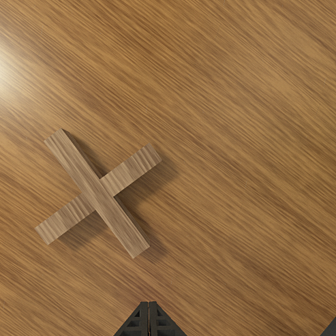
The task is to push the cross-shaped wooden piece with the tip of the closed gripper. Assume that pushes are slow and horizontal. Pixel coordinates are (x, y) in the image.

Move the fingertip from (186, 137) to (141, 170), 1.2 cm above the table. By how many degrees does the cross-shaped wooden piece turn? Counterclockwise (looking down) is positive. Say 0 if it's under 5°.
0
